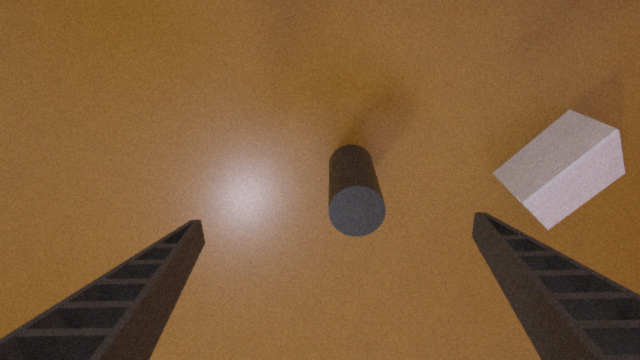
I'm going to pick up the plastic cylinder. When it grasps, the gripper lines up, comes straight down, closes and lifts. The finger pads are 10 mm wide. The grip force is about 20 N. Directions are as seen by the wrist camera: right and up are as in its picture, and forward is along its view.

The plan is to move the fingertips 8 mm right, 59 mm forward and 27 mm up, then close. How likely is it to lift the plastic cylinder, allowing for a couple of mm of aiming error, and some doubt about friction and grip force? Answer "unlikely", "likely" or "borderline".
borderline

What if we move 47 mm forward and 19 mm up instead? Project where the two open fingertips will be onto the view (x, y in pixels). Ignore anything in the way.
[231, 181] and [435, 175]

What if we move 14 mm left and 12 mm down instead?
[166, 264] and [435, 258]

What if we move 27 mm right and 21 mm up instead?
[274, 176] and [546, 168]

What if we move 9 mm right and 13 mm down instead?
[227, 266] and [498, 261]

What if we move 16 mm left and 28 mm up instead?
[162, 156] and [431, 148]

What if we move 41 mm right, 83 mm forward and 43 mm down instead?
[315, 285] and [488, 282]

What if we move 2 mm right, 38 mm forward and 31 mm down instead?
[230, 285] and [445, 281]

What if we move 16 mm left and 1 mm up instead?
[161, 229] and [430, 222]
